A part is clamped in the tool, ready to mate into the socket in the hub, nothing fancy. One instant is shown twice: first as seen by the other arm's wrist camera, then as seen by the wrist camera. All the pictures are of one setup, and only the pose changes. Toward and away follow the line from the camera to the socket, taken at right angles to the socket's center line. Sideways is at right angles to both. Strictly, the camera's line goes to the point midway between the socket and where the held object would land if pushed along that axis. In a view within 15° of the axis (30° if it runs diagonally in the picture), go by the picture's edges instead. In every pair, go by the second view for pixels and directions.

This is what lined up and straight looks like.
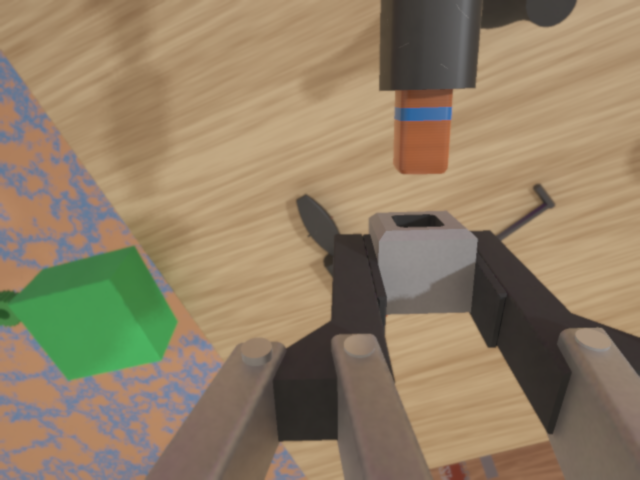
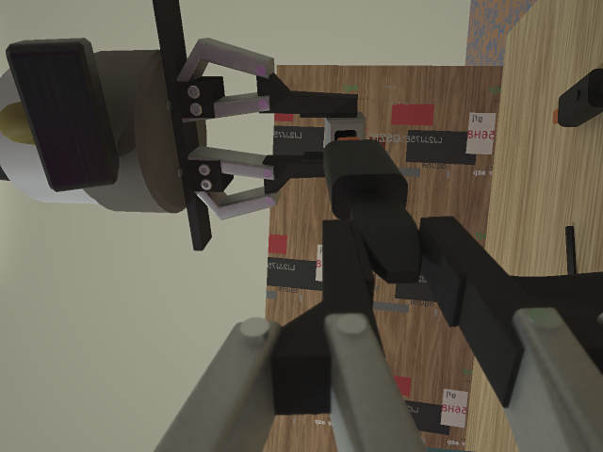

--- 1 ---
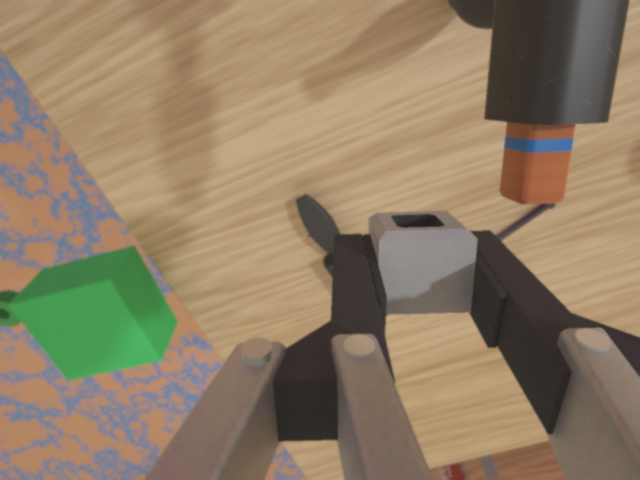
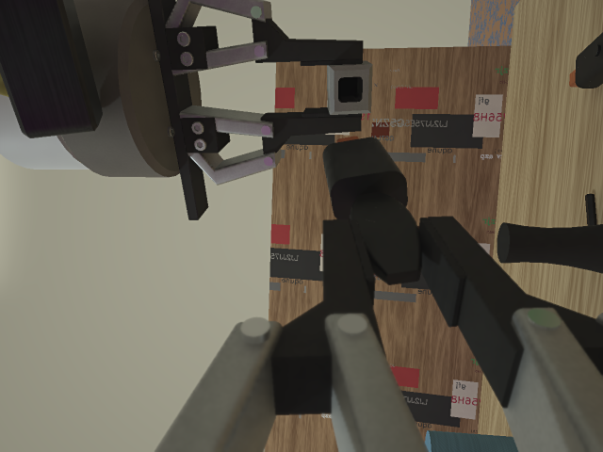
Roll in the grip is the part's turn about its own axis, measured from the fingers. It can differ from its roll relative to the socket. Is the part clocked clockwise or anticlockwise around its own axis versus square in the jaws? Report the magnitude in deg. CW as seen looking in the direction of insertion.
anticlockwise, 8 degrees
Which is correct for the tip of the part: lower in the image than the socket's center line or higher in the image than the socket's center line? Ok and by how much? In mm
lower, 24.2 mm
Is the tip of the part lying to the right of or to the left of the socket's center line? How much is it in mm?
left, 0.2 mm
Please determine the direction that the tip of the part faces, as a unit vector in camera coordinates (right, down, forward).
[-0.01, -0.45, 0.90]
